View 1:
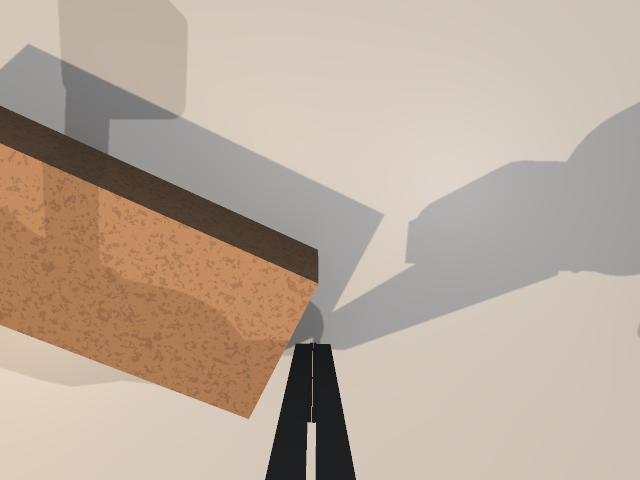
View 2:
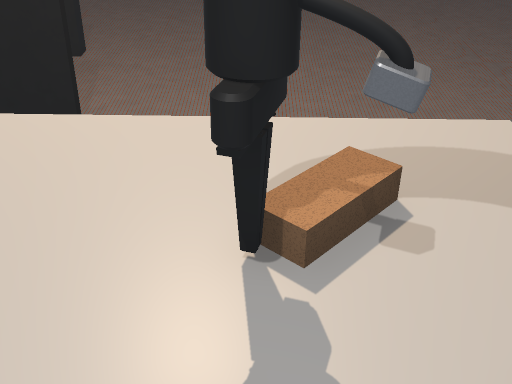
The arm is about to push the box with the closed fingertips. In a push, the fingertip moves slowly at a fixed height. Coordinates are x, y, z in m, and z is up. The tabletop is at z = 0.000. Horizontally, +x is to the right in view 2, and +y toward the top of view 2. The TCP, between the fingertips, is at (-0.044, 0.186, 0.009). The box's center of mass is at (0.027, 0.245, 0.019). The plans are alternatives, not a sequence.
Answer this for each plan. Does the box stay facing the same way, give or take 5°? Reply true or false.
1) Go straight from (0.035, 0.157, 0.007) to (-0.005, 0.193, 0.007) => false
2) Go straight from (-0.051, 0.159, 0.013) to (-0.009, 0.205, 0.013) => true
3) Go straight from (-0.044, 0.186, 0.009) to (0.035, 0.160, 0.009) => false
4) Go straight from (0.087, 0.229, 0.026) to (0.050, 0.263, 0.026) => false
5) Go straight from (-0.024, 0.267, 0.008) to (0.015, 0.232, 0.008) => false
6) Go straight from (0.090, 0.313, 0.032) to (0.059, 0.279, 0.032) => true
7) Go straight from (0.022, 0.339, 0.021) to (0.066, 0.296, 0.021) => false
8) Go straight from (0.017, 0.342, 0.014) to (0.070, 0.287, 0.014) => false
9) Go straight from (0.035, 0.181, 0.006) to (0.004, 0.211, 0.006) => false
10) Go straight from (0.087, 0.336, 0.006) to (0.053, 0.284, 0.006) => true
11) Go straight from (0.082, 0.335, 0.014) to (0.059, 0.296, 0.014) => true
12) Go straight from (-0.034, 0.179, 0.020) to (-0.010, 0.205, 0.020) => true
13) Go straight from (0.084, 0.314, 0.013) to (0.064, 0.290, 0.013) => true
